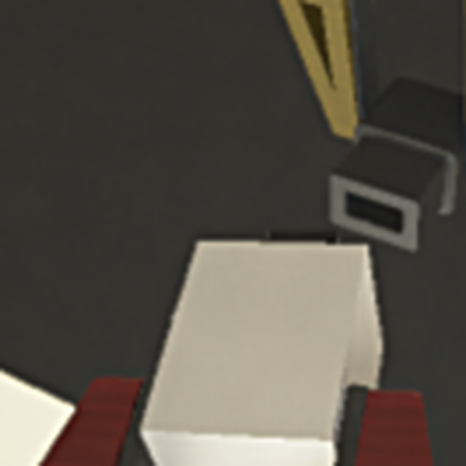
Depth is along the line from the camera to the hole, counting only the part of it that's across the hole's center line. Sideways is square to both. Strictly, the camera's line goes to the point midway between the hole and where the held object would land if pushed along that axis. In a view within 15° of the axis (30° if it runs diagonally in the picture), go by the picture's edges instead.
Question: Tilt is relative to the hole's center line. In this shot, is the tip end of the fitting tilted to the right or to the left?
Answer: It's tilted to the left.

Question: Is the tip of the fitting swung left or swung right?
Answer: It's swung left.

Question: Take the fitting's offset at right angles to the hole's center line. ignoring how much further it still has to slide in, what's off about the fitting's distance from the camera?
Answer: it's too close

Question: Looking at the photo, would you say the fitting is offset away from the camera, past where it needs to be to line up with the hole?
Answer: No
